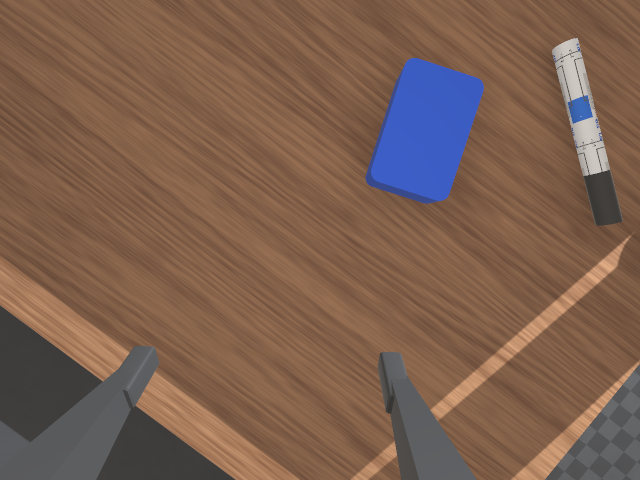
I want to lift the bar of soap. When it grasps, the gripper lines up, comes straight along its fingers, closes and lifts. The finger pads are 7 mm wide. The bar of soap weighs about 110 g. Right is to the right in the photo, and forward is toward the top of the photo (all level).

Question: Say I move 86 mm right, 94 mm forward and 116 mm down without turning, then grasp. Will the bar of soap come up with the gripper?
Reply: Yes.
